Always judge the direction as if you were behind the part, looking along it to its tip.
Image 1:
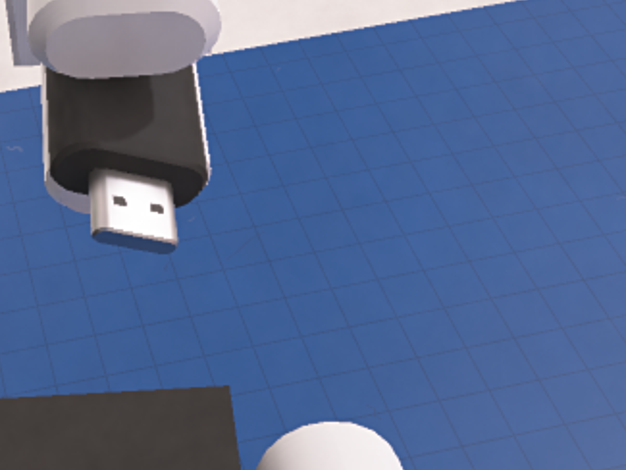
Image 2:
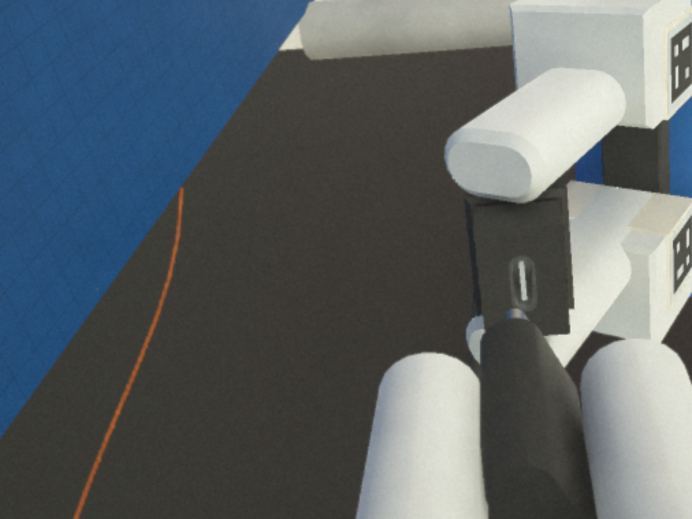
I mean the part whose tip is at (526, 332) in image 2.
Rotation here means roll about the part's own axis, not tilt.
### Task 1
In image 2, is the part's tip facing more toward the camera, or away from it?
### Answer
Away

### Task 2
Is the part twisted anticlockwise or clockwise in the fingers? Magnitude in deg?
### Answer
Anticlockwise, 24°
